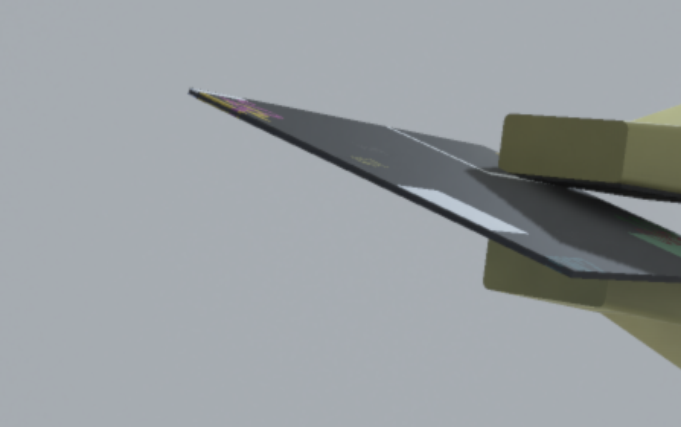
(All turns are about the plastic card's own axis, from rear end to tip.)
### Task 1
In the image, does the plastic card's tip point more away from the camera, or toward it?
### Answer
toward
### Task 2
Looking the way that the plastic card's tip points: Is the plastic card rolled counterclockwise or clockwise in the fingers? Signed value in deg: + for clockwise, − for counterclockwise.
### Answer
-17
